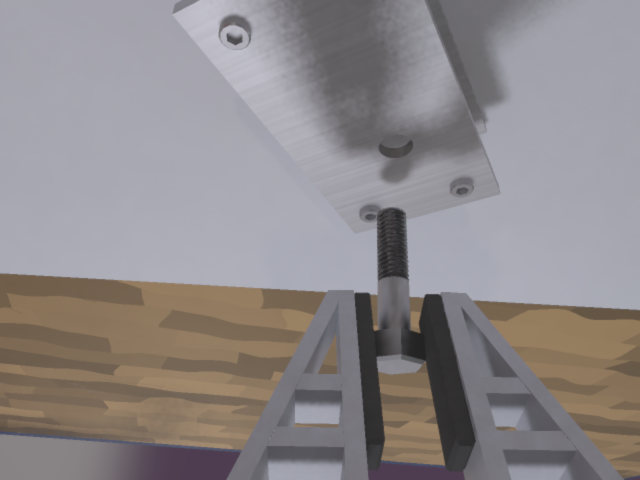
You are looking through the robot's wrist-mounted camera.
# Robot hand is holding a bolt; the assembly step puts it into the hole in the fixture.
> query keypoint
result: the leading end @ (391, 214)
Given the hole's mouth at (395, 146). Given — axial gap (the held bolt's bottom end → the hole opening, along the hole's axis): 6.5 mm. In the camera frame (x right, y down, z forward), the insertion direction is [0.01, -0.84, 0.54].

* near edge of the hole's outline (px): (394, 134)
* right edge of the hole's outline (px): (413, 144)
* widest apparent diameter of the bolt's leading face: 29 px
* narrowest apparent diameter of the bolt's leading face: 15 px
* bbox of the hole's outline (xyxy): [378, 134, 413, 158]
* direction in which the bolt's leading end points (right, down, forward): [0.04, -0.87, 0.48]
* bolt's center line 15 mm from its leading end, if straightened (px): (397, 295)
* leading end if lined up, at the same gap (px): (398, 178)
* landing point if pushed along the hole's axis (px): (389, 183)
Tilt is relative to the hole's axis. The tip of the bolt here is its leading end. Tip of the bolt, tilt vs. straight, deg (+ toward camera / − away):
3.7°
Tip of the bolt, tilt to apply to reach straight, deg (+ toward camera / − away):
-3.7°
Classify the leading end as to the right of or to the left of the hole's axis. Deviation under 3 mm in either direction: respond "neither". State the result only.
neither
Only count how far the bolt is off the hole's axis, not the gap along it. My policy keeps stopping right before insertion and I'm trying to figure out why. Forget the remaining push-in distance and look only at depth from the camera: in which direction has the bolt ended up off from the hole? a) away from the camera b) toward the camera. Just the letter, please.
a
